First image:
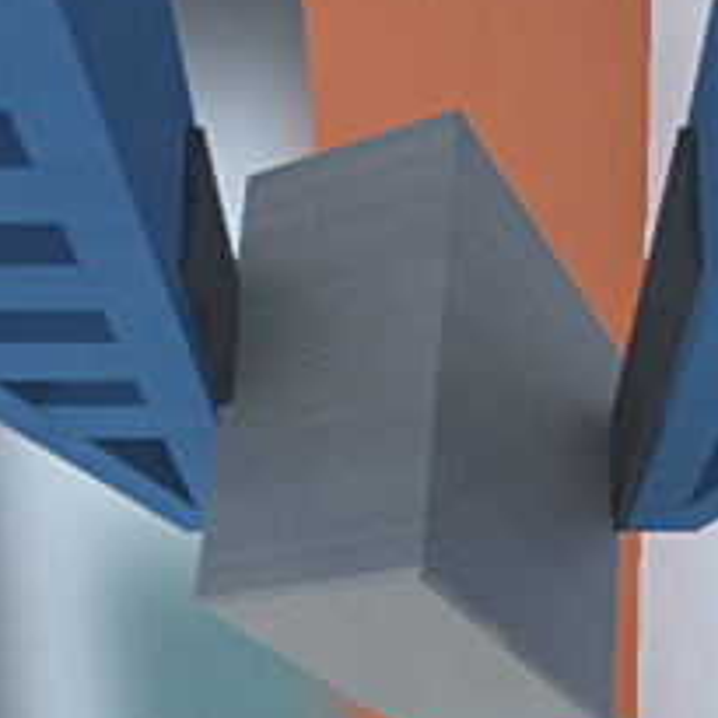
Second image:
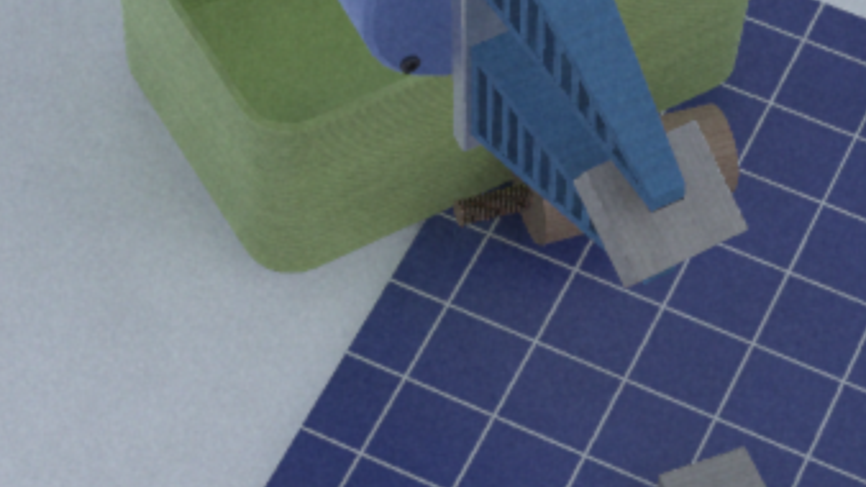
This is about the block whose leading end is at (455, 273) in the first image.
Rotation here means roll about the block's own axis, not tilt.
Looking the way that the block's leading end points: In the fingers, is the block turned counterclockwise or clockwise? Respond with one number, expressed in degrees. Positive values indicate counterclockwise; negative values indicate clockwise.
27
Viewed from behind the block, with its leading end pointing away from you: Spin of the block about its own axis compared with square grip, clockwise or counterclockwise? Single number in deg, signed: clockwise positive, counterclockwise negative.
-27
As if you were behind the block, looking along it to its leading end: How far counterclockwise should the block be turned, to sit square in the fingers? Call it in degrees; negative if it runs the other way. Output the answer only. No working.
-27
